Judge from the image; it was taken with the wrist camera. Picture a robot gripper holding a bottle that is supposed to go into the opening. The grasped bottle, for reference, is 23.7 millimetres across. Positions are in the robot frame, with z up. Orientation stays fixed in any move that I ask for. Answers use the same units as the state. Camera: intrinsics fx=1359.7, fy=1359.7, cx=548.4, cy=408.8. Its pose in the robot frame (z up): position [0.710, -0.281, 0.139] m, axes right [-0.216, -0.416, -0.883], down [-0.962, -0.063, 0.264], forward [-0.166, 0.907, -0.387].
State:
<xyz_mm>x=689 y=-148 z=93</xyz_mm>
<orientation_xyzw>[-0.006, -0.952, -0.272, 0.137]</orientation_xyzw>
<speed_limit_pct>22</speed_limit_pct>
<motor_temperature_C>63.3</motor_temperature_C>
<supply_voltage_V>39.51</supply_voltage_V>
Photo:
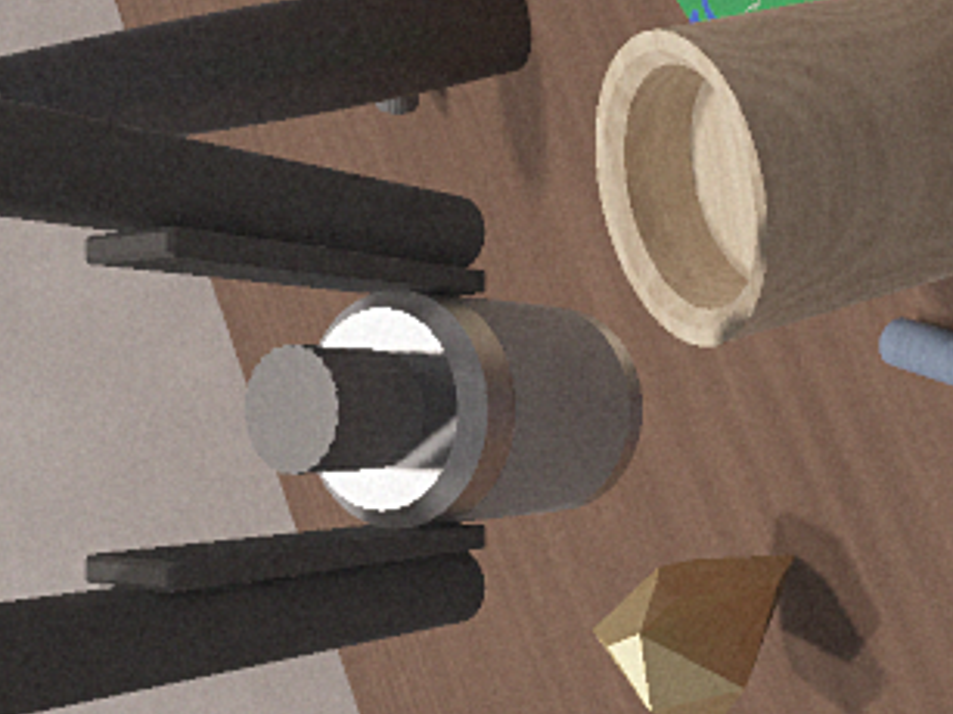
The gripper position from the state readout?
x=689 y=-148 z=93
